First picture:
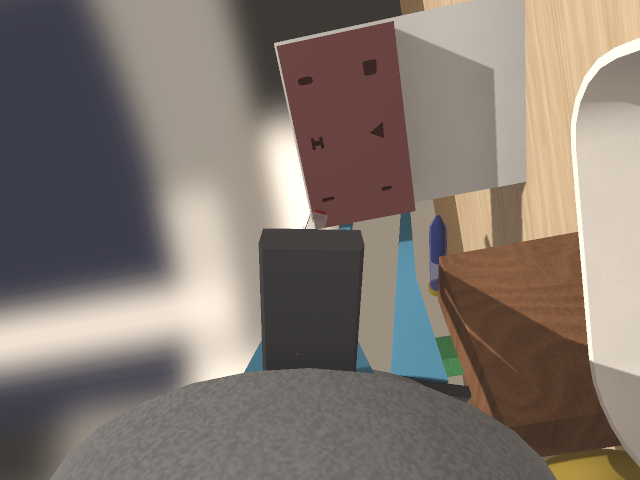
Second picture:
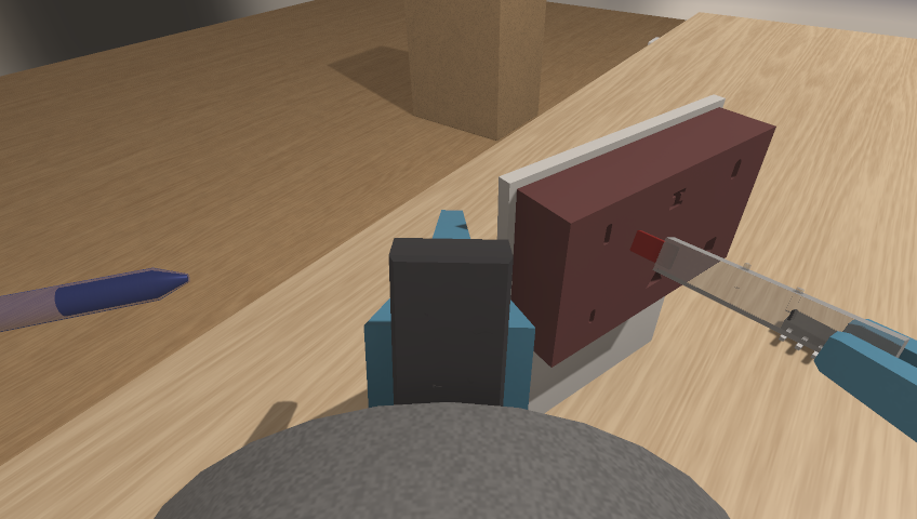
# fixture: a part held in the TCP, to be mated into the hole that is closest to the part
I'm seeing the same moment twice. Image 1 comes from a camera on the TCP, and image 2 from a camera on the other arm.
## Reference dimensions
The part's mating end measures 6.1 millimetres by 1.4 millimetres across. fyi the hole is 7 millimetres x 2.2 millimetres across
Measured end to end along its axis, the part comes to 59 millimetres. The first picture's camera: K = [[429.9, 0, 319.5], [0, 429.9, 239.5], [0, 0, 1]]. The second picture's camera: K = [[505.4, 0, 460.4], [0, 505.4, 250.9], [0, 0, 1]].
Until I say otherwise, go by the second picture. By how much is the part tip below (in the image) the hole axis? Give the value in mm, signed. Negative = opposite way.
-2.5
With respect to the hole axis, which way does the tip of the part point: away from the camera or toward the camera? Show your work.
Tip at [634, 240]
30 mm back along its center line: [743, 290]
If it were straight, that would be at [738, 302]
The difference has a component of 2.4 px toward the camera
At about 1.25 px/mm, that's 2.4 / 1.25 = 1.9 mm
Its back end leans asin(1.9 / 30) = 4° that way, so its tip points away from the camera
Answer: away
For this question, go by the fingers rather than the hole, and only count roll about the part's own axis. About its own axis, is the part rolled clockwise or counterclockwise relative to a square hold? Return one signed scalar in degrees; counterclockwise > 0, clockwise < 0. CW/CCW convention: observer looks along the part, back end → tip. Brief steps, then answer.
Across its tip, its midline runs from [630, 250] to [638, 229]
Square in the fingers, that would run from [632, 250] to [637, 229]
So it's rolled about 12° clockwise
Answer: -12
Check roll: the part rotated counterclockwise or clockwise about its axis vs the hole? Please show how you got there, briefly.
Across its tip, its midline runs from [630, 250] to [638, 229]
Matched to the hole, that would run from [633, 249] to [635, 230]
So it's rolled about 24° clockwise
Answer: clockwise
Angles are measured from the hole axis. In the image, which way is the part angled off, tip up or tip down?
Tip down
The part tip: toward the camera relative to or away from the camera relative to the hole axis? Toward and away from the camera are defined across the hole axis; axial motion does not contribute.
toward
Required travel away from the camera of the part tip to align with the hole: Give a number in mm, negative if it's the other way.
5.3
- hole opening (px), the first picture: [328, 199]
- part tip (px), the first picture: [320, 211]
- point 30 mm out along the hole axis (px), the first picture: [330, 217]
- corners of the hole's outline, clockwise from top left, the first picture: [322, 198], [334, 196], [334, 200], [322, 202]
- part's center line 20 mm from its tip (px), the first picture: [316, 224]
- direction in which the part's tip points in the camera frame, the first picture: [0.10, -0.39, 0.92]
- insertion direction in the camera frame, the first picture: [-0.01, -0.38, 0.92]
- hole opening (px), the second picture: [608, 234]
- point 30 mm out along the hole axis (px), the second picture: [698, 290]
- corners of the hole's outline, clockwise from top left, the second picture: [607, 226], [612, 223], [608, 242], [603, 245]
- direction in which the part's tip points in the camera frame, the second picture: [-0.58, -0.40, 0.71]
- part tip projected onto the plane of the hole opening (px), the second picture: [604, 222]
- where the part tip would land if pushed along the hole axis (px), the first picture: [320, 205]
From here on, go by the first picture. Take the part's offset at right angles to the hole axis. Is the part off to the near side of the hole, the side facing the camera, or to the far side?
far
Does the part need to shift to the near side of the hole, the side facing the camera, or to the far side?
near
